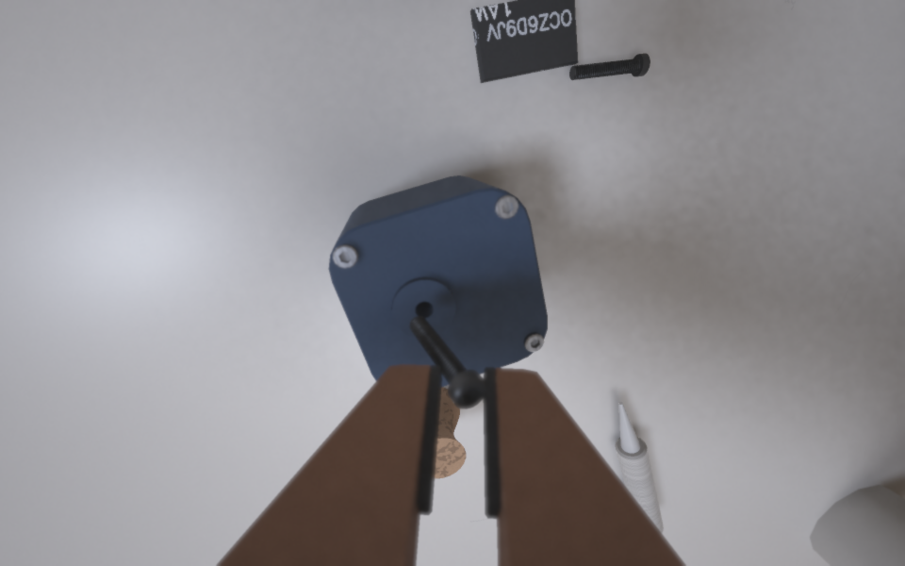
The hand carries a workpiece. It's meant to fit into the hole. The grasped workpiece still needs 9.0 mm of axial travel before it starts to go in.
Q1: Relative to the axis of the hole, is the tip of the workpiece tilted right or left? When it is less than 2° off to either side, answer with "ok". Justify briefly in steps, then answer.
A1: Tip at [417, 323]
20 mm back along its center line: [460, 379]
If it were straight, that would be at [427, 378]
The difference has a component of 32.3 px right
At about 5.93 px/mm, that's 32.3 / 5.93 = 5.4 mm
Its rear end leans asin(5.4 / 20) = 16° that way, so its tip points left
=> left
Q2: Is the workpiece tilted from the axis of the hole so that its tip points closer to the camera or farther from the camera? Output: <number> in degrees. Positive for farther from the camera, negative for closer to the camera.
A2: -7
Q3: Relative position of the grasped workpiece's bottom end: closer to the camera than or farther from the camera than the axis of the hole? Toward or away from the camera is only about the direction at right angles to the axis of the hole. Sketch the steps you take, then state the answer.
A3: Tip at [417, 323], hole at [424, 309]
Gap along the axis ≈ 9.0 mm
Pushed straight in, it lands at [414, 306]
Its miss has a component of 5.1 px closer to the camera
Scale that way ≈ 3.77 px/mm
Offset = 5.1 / 3.77 = 1.4 mm
=> closer
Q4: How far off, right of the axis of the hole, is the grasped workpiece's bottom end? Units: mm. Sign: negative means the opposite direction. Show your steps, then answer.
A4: Tip at [417, 323], hole at [424, 309]
Gap along the axis ≈ 9.0 mm
Pushed straight in, it lands at [414, 306]
Its miss has a component of 9.0 px left
Scale that way ≈ 4.17 px/mm
Offset = 9.0 / 4.17 = 2.2 mm
=> -2.2
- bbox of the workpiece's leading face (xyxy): [409, 315, 425, 331]
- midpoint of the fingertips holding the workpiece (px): [462, 372]
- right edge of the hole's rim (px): [433, 308]
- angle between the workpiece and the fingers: 34°
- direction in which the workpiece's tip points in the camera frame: [-0.45, -0.39, 0.81]
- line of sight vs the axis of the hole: 25°
